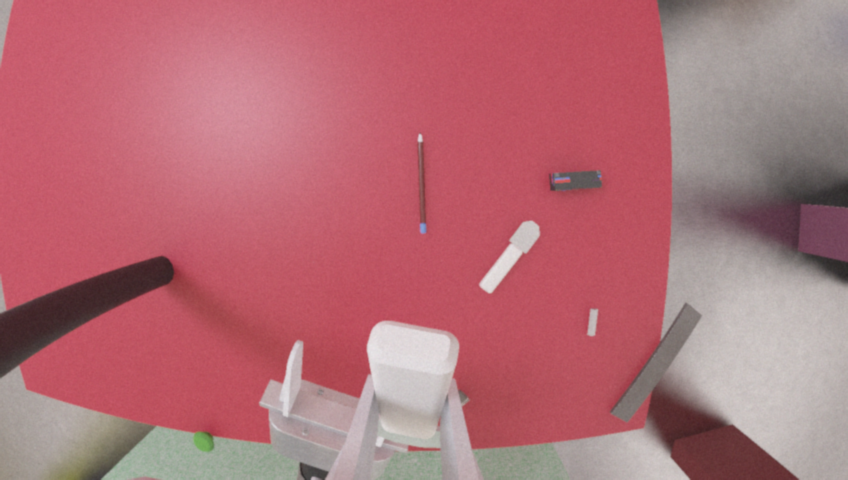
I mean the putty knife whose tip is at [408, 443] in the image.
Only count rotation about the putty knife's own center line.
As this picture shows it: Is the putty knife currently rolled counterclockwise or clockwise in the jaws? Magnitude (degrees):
8.5° clockwise
